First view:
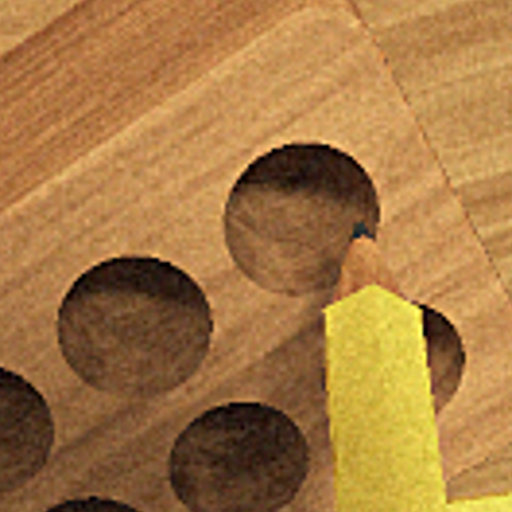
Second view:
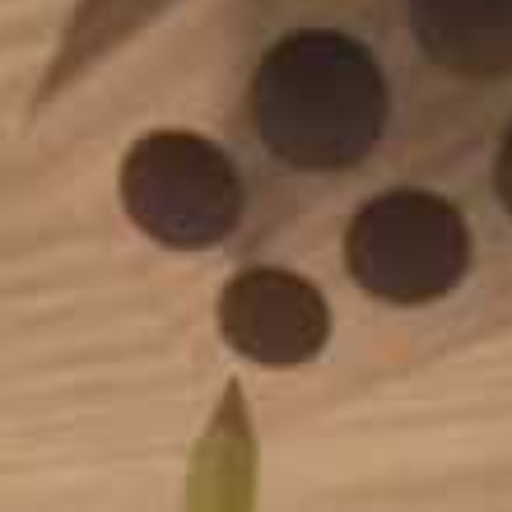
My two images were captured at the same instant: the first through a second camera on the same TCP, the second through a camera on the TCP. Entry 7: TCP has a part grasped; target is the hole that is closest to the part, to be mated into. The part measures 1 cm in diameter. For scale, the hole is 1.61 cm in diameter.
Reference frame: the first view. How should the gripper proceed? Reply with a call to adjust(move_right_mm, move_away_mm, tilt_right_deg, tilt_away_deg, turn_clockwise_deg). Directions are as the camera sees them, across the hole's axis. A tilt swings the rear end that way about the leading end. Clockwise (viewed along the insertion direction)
adjust(-5.1, 1.5, 10, -1, 0)
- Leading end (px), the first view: (359, 226)
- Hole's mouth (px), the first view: (302, 221)
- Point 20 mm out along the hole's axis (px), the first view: (342, 328)
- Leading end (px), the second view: (234, 379)
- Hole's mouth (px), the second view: (273, 319)
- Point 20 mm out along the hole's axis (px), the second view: (244, 426)
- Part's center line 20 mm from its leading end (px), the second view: (225, 478)
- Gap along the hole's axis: 7.8 mm
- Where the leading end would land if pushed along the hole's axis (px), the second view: (245, 339)
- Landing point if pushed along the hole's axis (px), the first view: (343, 187)
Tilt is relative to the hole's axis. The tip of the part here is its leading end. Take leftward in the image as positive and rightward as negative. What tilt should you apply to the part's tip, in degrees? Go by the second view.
-7°
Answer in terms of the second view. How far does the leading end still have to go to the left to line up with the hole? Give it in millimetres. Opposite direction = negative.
-2.9
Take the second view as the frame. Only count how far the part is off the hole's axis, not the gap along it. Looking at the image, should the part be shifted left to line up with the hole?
No
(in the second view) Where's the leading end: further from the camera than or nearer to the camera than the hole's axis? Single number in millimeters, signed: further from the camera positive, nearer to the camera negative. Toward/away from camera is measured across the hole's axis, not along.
4.5
